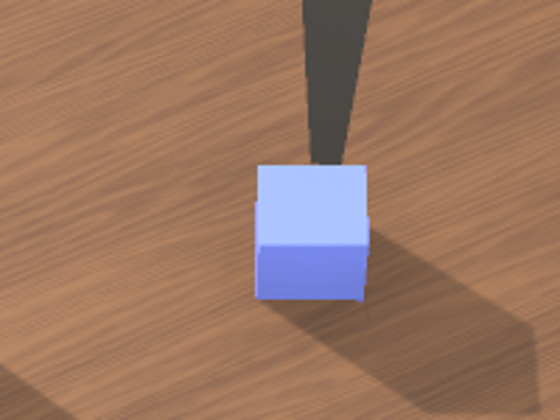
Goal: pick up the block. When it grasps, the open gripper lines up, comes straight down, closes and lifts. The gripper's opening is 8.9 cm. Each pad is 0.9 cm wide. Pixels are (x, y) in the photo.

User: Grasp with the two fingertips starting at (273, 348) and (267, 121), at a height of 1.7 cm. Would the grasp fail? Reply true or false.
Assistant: false
